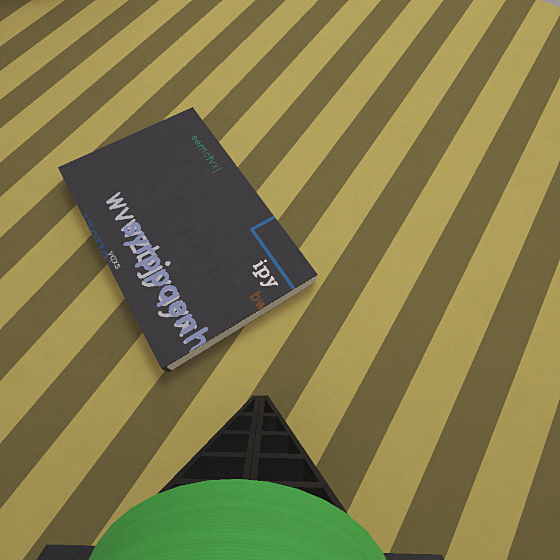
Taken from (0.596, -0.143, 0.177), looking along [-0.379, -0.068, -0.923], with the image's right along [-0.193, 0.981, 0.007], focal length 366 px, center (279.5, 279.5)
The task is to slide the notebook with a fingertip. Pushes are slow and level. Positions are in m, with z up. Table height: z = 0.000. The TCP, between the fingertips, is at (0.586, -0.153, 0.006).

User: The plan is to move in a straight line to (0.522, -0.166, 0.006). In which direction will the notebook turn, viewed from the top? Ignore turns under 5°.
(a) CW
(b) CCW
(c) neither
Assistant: b

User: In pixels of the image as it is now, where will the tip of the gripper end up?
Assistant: (260, 270)

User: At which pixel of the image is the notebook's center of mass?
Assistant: (182, 223)

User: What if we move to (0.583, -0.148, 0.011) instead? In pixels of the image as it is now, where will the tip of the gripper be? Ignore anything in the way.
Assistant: (272, 398)
